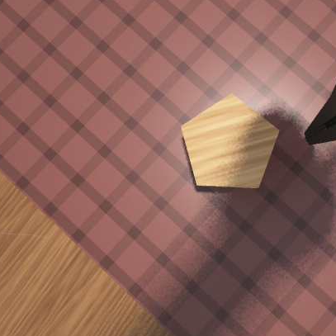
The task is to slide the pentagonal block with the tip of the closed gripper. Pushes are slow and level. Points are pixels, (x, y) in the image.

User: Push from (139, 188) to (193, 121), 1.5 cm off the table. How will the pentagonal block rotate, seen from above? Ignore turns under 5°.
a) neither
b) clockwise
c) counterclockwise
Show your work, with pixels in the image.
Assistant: In the image, it goes mostly up.
The center of mass is at (229, 146).
The push's line passes left of the center of mass.
Pushing up, left of the center of mass, turns it clockwise.
Answer: b
